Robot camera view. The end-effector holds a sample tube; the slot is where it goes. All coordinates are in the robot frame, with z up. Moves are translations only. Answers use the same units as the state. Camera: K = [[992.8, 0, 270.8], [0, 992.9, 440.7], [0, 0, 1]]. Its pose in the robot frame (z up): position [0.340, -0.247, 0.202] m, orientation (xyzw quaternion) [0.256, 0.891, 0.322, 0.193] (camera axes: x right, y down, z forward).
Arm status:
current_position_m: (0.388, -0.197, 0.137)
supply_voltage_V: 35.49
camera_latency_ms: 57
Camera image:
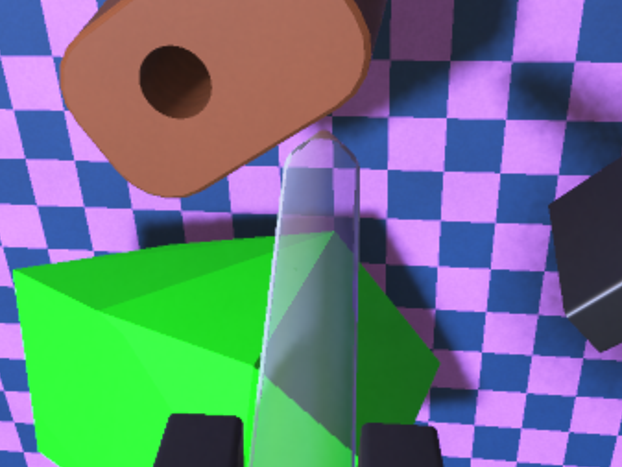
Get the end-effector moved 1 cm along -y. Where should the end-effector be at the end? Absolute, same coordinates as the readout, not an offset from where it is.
(0.388, -0.207, 0.137)
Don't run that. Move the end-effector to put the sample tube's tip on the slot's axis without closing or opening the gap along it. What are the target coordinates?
(0.407, -0.213, 0.137)
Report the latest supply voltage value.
35.49 V
